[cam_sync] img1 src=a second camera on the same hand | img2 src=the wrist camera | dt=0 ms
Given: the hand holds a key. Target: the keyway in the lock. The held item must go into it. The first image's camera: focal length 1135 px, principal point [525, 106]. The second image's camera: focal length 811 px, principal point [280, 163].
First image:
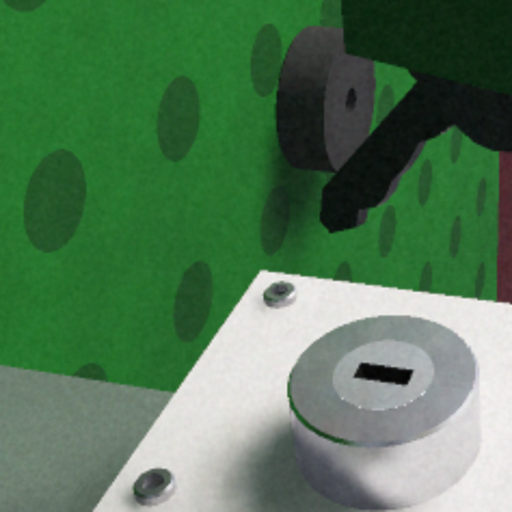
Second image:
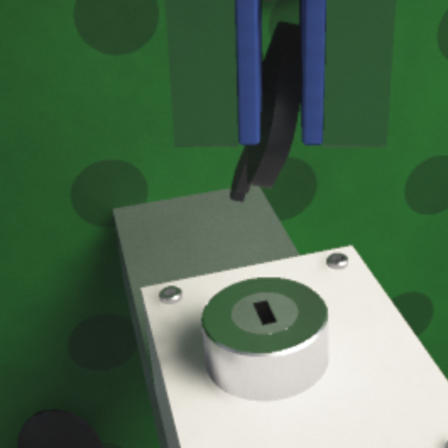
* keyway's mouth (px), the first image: [383, 374]
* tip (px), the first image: [330, 224]
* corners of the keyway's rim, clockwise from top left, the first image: [360, 362], [414, 370], [407, 386], [352, 377]
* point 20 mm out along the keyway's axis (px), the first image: [371, 236]
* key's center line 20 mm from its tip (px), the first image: [439, 103]
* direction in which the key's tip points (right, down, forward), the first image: [-0.62, 0.65, 0.44]
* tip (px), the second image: [235, 194]
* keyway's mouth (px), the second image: [264, 312]
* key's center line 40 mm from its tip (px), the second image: [290, 69]
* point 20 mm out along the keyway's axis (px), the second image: [259, 217]
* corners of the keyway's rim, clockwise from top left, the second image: [252, 303], [266, 300], [277, 322], [262, 325]
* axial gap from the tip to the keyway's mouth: 2.3 cm
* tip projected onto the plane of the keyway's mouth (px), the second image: [243, 305]
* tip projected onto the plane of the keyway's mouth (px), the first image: [348, 387]
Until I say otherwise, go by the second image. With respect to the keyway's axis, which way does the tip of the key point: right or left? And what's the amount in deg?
left, 11.9 degrees
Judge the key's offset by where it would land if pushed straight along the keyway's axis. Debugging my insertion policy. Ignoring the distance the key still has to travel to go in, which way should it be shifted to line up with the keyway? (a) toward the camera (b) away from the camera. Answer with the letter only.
a
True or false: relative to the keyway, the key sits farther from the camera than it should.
True
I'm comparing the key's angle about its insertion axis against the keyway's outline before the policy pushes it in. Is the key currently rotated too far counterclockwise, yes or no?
No.
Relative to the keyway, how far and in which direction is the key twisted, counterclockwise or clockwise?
It's twisted 17.5° clockwise.
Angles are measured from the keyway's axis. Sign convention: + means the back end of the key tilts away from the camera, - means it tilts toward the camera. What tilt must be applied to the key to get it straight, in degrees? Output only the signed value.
+37.8
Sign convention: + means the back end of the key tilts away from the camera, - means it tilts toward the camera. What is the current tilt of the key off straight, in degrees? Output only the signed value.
-37.8
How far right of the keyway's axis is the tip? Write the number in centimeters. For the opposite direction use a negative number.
-0.4
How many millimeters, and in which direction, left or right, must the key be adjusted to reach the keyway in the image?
4 mm, right
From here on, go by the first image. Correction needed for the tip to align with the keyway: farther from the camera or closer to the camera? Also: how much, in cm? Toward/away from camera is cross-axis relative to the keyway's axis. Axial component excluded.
farther, 0.1 cm
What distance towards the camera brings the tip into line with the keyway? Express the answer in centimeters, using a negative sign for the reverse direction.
-0.1
